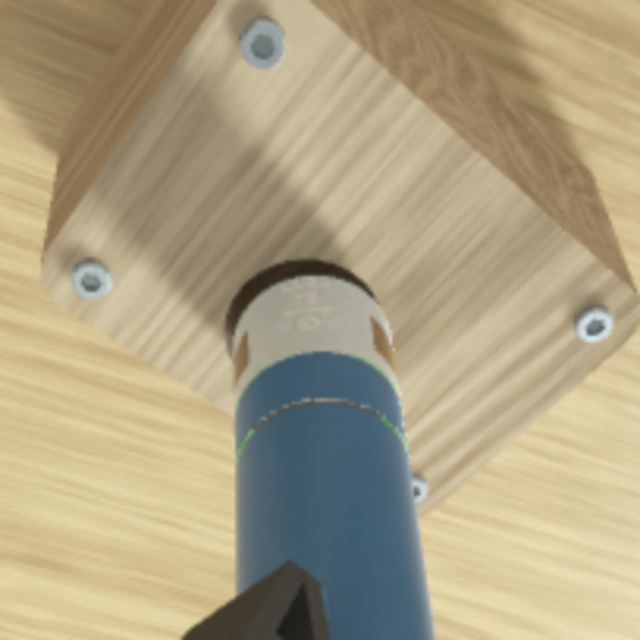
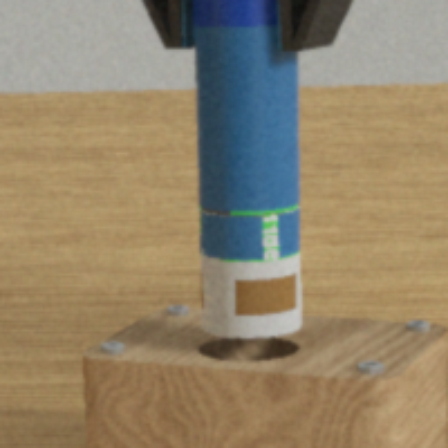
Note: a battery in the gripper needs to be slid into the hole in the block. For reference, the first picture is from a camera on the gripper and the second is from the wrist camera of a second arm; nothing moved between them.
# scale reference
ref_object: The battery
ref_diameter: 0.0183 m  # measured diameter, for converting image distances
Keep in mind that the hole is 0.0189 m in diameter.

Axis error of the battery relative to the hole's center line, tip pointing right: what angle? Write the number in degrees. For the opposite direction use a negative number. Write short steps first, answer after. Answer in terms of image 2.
Tip at (251, 327)
50 mm back along its center line: (246, 51)
If it were straight, that would be at (246, 51)
The difference has a component of 0.0 px right
At about 5.69 px/mm, that's 0.0 / 5.69 = 0.0 mm
Its back end leans asin(0.0 / 50) = 0° that way
Answer: 0
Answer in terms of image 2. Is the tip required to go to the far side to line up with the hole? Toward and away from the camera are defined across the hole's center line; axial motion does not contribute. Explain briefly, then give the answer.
Image 2: tip at (251, 327), hole at (248, 348)
Image 1: tip at (312, 346), hole at (303, 333)
Let g be the gap along the axis, d the offset away from image 2's camera, and s the offset to the right in image 2
s ≈ 0.6 mm
In image 2 it looks 3.8 mm out along the axis: 0.97 g + 0.25 d = 3.8
In image 1 it looks 1.5 mm out along the axis: 0.55 g - 0.77 d + 0.32 s = 1.5
Solving: g = 3.7 mm, d = 0.9 mm
Answer: no
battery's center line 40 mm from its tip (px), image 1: (331, 591)
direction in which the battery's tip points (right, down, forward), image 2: [0.03, 0.96, 0.29]
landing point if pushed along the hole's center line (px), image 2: (251, 347)
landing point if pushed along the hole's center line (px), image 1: (310, 328)
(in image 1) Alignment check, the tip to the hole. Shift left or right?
left
